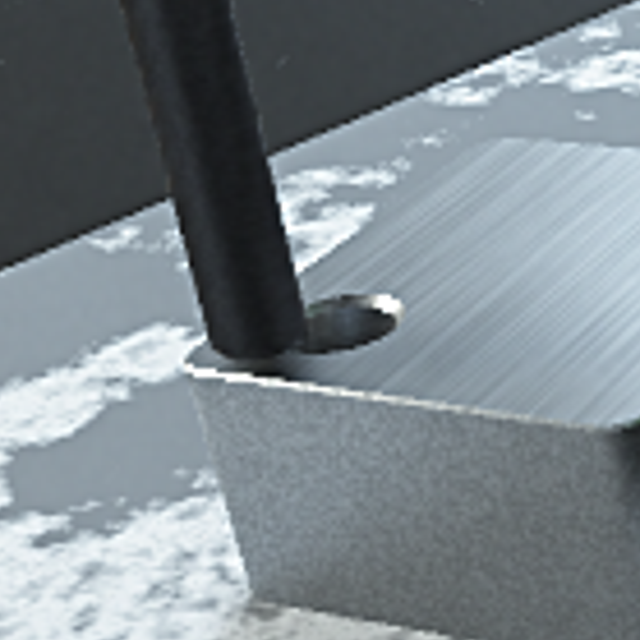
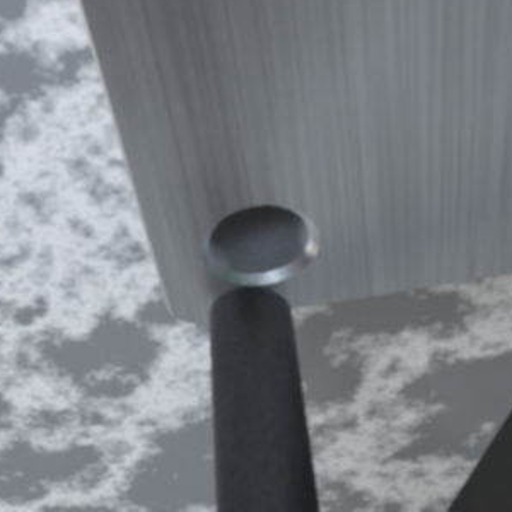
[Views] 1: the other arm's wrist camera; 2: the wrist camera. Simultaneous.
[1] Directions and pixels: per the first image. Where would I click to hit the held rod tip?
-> (262, 347)

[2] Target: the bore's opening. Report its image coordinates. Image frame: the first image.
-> (339, 323)

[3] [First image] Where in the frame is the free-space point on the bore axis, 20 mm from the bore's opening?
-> (303, 181)

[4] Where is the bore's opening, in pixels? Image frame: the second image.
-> (260, 246)

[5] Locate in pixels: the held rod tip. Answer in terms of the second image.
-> (249, 308)

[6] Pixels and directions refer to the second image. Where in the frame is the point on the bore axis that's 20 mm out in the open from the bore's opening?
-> (286, 364)

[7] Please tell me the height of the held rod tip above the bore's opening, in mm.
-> 1.8

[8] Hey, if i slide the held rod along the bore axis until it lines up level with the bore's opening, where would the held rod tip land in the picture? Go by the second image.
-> (247, 299)

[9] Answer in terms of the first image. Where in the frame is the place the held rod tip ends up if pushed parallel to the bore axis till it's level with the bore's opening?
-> (266, 360)

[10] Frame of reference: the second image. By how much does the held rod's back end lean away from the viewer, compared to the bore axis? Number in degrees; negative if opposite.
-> -6

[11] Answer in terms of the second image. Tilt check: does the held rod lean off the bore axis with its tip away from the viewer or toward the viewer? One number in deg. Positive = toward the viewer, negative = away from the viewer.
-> -6

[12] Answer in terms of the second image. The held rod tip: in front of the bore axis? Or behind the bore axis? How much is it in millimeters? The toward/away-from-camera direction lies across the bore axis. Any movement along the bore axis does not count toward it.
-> 11.3 mm behind

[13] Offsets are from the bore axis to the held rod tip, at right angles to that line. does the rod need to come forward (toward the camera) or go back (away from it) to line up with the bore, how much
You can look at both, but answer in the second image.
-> forward, 11.3 mm

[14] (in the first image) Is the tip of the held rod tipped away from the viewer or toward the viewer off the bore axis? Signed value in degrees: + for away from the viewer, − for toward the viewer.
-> -8
